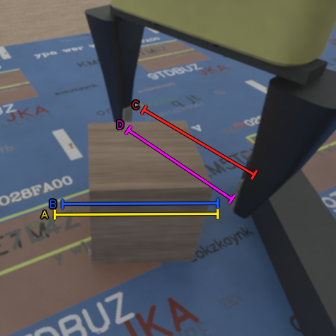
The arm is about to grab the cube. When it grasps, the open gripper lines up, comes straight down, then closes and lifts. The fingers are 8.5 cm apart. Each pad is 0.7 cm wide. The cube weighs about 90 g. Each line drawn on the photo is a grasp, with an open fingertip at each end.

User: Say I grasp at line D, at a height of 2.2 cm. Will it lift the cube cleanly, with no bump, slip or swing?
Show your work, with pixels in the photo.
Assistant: Open fingertips: (128, 130) and (231, 199)
Way in: clear.
The fingers overlap it by 3.1 cm from their tips.
They meet a corner or a slope.
That's too steep for friction to hold.
Answer: No
